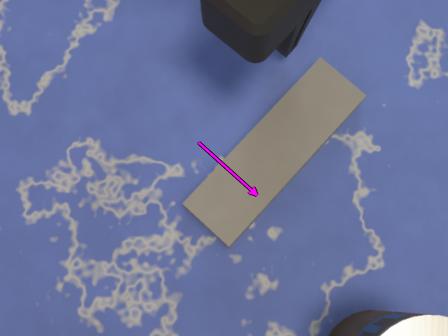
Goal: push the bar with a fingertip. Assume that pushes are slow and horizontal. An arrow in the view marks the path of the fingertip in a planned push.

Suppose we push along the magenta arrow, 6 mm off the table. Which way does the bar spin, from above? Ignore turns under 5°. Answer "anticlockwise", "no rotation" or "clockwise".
anticlockwise
